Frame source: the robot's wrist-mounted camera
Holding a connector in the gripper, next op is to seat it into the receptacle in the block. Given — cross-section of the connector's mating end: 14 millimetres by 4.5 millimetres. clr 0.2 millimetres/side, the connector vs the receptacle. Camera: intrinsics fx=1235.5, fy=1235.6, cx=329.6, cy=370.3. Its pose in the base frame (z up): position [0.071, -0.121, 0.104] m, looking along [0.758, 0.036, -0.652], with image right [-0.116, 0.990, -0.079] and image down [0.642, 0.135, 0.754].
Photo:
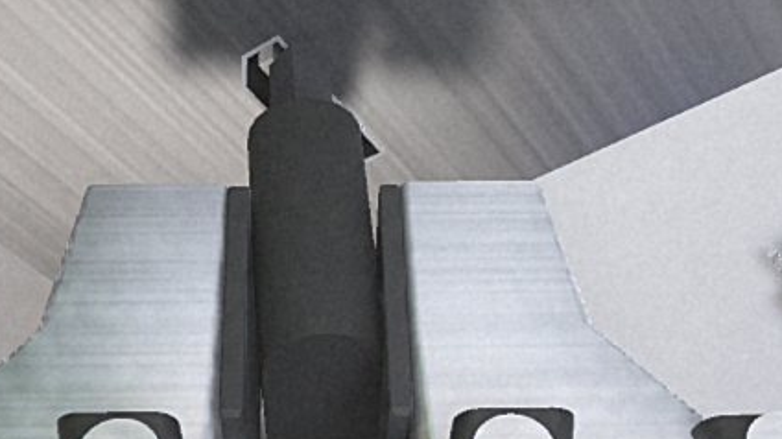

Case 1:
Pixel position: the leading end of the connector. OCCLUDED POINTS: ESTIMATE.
(298, 108)
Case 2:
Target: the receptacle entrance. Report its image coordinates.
(306, 111)
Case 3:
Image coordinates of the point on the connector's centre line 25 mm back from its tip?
(318, 361)
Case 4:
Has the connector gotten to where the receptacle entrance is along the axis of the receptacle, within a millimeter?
yes
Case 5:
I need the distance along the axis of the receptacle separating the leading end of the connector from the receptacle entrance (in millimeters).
0.5 mm
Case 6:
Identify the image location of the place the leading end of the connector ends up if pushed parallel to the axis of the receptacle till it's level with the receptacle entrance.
(298, 103)
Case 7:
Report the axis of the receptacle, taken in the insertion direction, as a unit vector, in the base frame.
[-0.08, -0.08, -0.99]
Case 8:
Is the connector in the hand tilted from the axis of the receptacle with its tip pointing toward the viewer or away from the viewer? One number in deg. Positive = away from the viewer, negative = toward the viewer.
-2
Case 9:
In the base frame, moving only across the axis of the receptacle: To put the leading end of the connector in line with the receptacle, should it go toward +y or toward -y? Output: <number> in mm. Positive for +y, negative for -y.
0.8
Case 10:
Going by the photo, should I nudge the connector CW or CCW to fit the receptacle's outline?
Nudge it 36° CCW.
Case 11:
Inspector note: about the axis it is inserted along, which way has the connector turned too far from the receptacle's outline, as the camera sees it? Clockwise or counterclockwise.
clockwise
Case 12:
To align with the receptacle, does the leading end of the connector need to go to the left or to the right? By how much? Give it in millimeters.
right, 0.7 mm
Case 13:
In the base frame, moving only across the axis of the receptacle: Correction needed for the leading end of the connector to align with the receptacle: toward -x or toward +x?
+x
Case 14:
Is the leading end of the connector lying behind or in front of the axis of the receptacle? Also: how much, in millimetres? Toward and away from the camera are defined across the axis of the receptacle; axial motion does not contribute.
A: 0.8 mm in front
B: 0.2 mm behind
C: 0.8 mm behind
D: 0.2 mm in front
A
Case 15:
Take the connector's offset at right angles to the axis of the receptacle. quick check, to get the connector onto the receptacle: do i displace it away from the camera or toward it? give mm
away from the camera, 0.8 mm
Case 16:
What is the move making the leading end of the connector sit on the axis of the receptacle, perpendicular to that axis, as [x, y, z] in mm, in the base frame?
[0.8, 0.8, -0.1]
